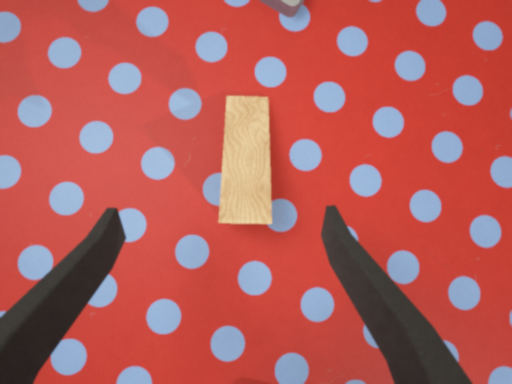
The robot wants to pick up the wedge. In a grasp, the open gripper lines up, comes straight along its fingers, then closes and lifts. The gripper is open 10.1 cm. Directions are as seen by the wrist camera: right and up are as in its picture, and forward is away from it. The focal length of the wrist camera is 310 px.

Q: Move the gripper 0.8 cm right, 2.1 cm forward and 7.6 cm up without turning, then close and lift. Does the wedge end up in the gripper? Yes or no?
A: No

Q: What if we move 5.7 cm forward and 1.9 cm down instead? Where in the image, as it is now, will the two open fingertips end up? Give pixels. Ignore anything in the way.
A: (158, 243) and (305, 241)

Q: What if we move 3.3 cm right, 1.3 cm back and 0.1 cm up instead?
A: (181, 225) and (398, 222)
